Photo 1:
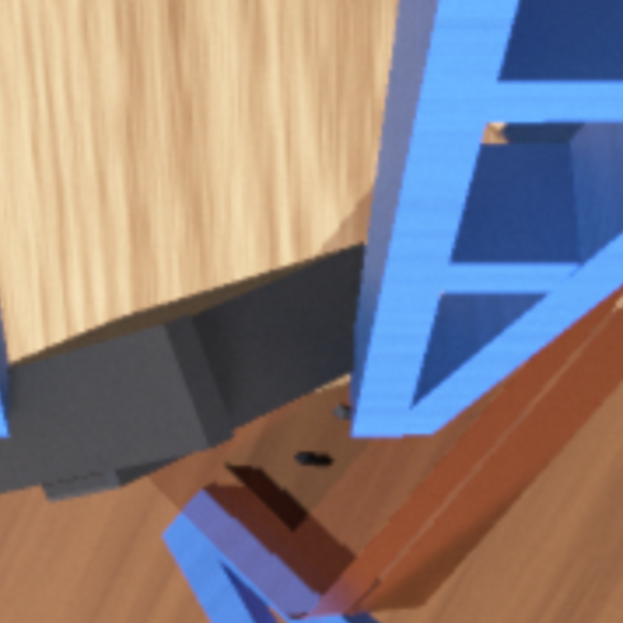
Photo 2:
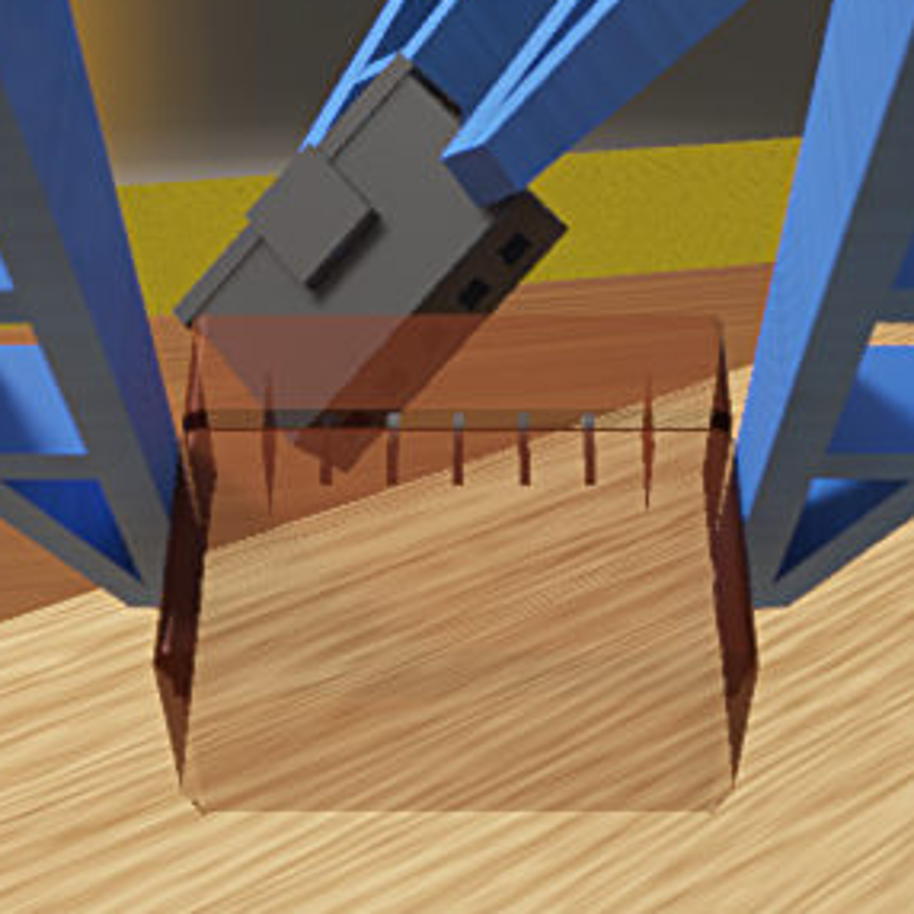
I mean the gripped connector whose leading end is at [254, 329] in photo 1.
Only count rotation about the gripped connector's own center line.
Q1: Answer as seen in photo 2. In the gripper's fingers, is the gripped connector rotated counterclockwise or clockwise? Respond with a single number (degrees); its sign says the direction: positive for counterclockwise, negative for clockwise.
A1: -29
